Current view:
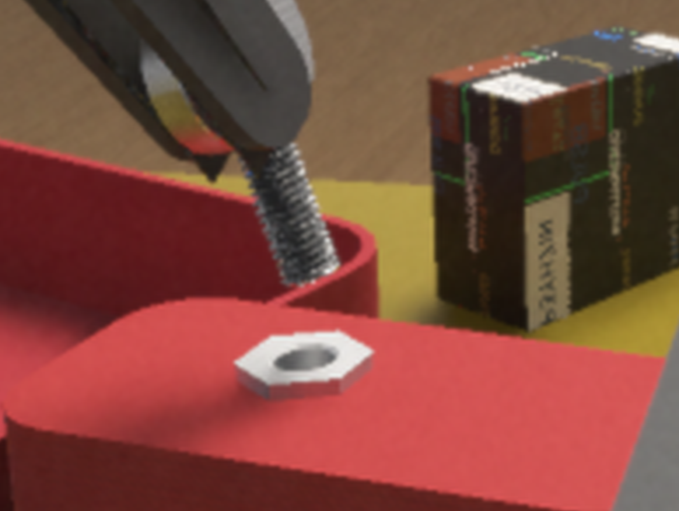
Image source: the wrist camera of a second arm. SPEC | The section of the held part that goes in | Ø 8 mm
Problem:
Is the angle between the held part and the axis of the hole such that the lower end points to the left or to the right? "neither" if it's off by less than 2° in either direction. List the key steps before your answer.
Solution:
Lower end at (312, 275)
10 mm back along its center line: (287, 208)
If it were straight, that would be at (308, 206)
The difference has a component of 20.9 px to the left
At about 7.76 px/mm, that's 20.9 / 7.76 = 2.7 mm
Its back end leans asin(2.7 / 10) = 16° that way, so its lower end points to the right
So: right
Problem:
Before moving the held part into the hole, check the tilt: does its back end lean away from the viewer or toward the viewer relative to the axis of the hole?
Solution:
away
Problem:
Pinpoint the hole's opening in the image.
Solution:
(304, 357)
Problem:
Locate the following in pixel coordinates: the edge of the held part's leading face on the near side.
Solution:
(311, 282)
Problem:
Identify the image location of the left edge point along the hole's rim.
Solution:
(272, 360)
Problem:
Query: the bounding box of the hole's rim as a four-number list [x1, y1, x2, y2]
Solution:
[272, 344, 335, 369]
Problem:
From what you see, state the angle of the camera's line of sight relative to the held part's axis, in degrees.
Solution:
77°
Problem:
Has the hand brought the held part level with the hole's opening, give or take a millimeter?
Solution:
no
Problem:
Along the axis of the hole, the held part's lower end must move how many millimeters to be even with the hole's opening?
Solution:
12.6 mm
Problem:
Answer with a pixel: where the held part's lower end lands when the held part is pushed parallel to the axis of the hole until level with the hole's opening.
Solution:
(317, 359)
